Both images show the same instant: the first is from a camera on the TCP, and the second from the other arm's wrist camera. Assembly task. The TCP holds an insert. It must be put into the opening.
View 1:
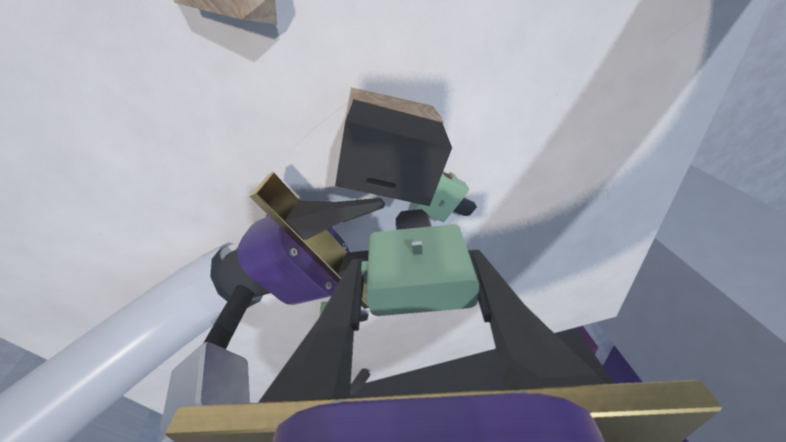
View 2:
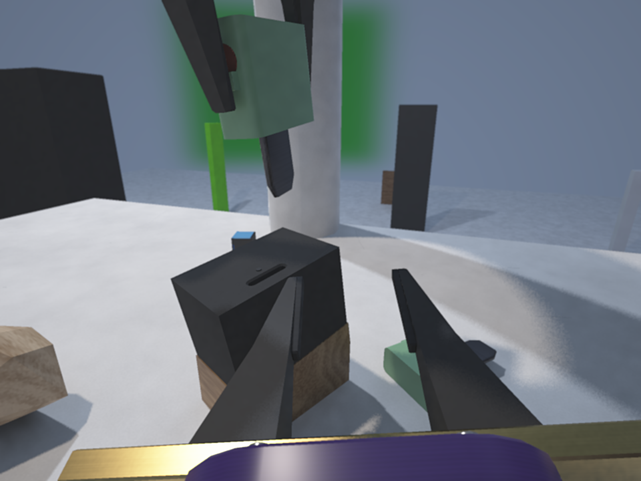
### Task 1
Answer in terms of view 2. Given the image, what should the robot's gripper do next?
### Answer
Roll the insert 20.2 degrees clockwise, as seen from its back end. Move the insert 10.6 mm to the left and 10.5 mm toward the viewer. Then slide it straight in.

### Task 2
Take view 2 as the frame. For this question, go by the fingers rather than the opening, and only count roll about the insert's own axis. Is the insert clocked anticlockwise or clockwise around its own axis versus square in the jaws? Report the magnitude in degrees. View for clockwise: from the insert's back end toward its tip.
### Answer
0.0 degrees

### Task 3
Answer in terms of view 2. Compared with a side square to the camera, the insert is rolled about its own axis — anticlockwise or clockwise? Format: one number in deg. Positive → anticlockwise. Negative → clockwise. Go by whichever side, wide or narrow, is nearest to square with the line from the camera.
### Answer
-33.6
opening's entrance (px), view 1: (380, 183)
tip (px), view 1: (411, 211)
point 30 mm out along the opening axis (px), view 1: (378, 216)
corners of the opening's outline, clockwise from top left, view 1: (367, 178), (395, 184), (394, 189), (366, 183)
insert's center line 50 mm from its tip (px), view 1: (422, 296)
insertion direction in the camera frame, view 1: [0.00, -0.60, 0.80]
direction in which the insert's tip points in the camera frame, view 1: [-0.03, -0.60, 0.80]
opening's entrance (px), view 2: (267, 274)
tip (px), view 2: (283, 192)
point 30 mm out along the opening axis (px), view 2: (250, 192)
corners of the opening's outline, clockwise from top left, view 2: (246, 282), (281, 263), (286, 266), (251, 285)
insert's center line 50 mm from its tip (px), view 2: (258, 27)
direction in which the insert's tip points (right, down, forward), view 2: [0.10, 0.91, 0.41]
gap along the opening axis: 24.9 mm
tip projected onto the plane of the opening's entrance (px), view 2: (293, 255)
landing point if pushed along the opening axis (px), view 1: (409, 185)
